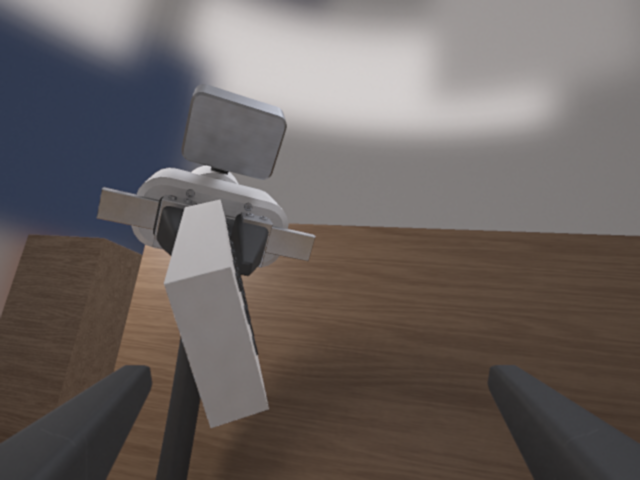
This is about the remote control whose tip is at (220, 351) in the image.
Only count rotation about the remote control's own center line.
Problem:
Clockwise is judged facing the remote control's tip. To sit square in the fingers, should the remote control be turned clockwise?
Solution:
yes
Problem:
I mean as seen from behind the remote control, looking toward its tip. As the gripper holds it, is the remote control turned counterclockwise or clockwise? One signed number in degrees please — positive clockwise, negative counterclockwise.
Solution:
27
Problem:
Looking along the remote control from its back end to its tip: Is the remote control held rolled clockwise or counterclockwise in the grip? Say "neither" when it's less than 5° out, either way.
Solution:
clockwise
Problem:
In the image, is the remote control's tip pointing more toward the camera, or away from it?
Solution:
toward
